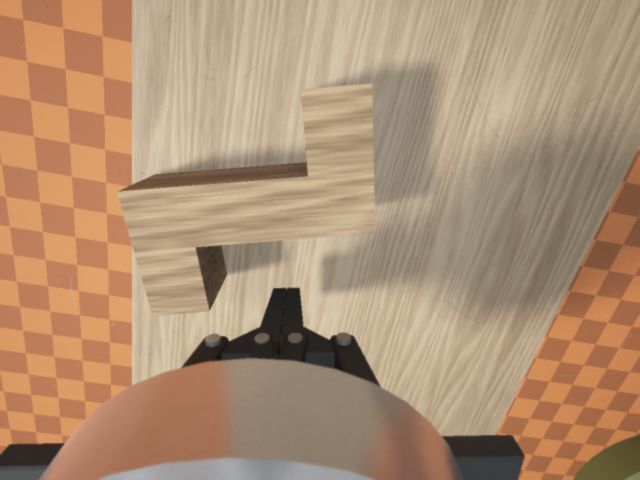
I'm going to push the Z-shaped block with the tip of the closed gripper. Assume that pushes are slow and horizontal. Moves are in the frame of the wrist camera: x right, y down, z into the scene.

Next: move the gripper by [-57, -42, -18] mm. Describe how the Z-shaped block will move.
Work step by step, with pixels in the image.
The push goes from [287, 307] to [129, 202].
In the image, it goes mostly left.
The center of mass is at [256, 201]. Projected to the push's height, it's at [254, 205].
The push's line passes below the center of mass.
Pushing left, below the center of mass, turns it clockwise.
Answer: It slides, and turns clockwise by about 35° (seen from above).

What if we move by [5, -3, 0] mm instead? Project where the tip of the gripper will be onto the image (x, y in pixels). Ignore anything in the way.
[299, 301]
